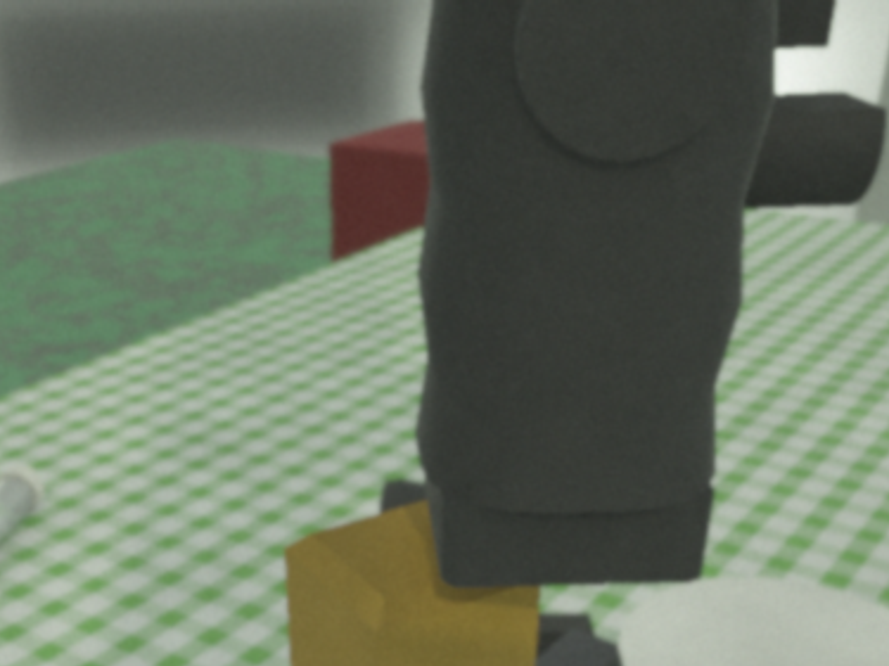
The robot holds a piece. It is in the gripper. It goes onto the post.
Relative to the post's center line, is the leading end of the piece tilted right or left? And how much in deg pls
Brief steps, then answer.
Leading end at (551, 525)
30 mm back along its center line: (579, 193)
If it were straight, that would be at (579, 193)
The difference has a component of 0.0 px right
At about 12.87 px/mm, that's 0.0 / 12.87 = 0.0 mm
Its rear end leans asin(0.0 / 30) = 0° that way
Answer: 0°

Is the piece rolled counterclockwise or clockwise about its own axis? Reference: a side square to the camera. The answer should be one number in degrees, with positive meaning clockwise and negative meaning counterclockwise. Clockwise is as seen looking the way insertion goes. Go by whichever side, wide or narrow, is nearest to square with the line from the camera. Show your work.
Across its leading end, its midline runs from (431, 527) to (672, 522)
Square to the camera, that would run from (431, 516) to (676, 533)
So it's rolled about 12° counterclockwise
Answer: -12

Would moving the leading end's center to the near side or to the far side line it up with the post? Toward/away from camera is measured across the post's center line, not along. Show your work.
Leading end at (551, 525), post at (409, 544)
Gap along the axis ≈ 3.5 mm
Pushed straight on, it lands at (548, 557)
Its miss has a component of 7.0 px to the near side
Scale that way ≈ 5.16 px/mm
Offset = 7.0 / 5.16 = 1.4 mm
Answer: far side

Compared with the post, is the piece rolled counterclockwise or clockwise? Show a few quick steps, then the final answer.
Across its leading end, its midline runs from (431, 527) to (672, 522)
Matched to the post, that would run from (452, 556) to (643, 496)
So it's rolled about 29° clockwise
Answer: clockwise
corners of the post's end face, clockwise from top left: (310, 533), (429, 499), (512, 556), (385, 597)
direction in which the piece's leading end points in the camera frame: [0.04, 0.86, 0.51]
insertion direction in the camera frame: [0.04, 0.86, 0.51]
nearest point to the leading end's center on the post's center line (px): (409, 512)
